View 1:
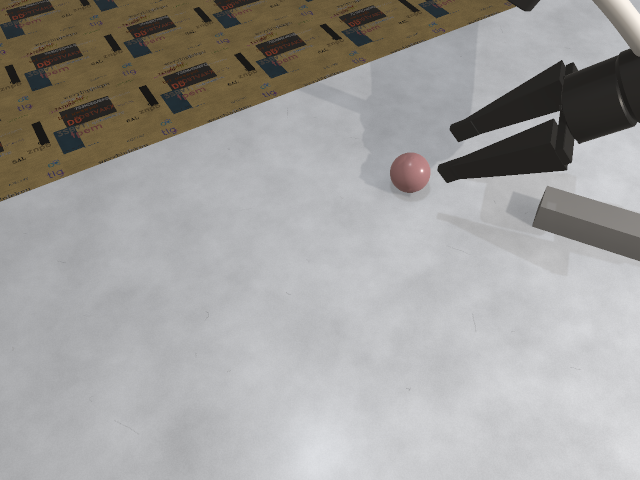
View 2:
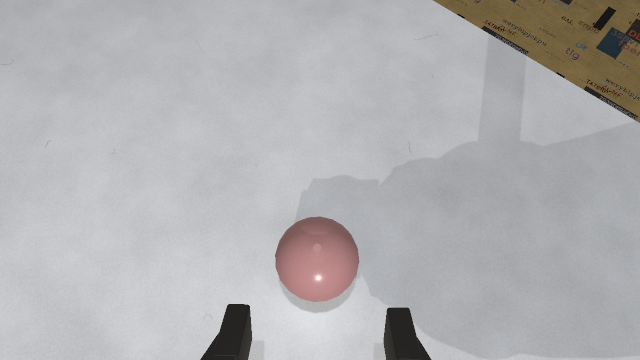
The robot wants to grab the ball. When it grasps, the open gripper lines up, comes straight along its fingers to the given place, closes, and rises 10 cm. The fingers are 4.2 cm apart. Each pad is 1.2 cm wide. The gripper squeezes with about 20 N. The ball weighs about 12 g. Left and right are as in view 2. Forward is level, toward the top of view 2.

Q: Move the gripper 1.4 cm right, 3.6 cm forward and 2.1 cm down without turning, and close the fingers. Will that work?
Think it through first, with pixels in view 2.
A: Open fingertips: [300, 231] and [406, 234]
Their height above the table: 2.5 cm
Way in: a finger hits the ball at [296, 269].
Answer: No.

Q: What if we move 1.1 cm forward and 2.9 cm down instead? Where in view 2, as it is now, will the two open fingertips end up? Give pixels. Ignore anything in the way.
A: [264, 298] and [371, 301]

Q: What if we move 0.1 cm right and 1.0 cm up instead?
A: [250, 318] and [393, 321]
